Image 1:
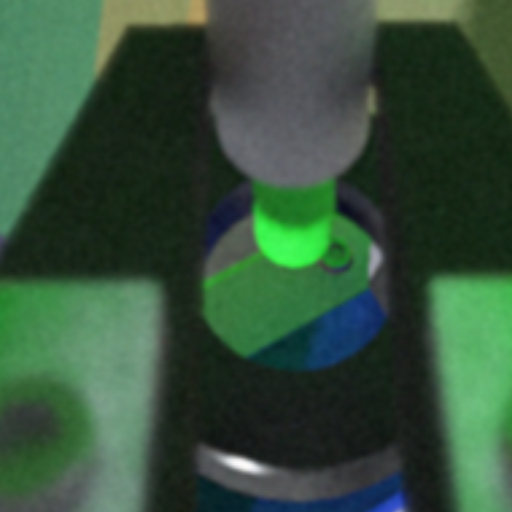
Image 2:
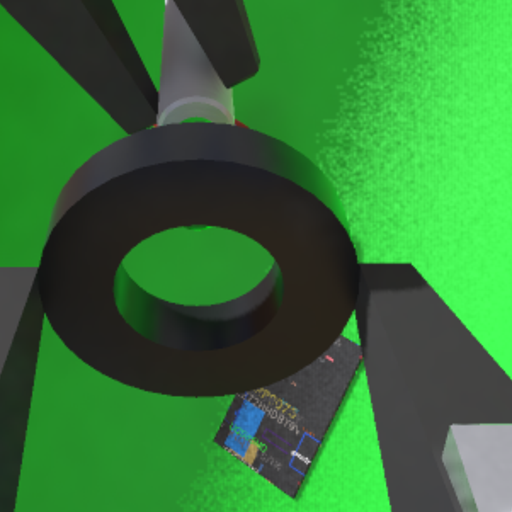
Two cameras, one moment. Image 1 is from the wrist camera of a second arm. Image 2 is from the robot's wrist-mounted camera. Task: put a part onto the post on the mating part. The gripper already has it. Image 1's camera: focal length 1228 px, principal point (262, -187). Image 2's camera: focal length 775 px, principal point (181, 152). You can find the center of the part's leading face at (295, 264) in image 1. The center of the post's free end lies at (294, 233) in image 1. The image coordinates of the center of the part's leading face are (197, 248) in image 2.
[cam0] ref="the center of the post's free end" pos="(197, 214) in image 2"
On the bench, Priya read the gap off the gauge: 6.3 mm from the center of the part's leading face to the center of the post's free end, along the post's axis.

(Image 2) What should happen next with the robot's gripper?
It's lined up and straight, so push it straight on.
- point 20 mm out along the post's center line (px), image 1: (296, 323)
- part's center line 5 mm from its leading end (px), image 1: (295, 287)
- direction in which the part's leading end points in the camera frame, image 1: [-0.03, -0.69, -0.72]
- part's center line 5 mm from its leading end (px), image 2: (198, 277)
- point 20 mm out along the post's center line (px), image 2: (199, 336)
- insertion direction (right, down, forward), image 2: [0.01, -0.55, 0.83]
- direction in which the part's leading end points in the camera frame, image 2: [0.01, -0.55, 0.83]
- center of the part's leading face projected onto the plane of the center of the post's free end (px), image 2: (197, 214)
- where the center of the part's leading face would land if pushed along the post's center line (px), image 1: (294, 233)
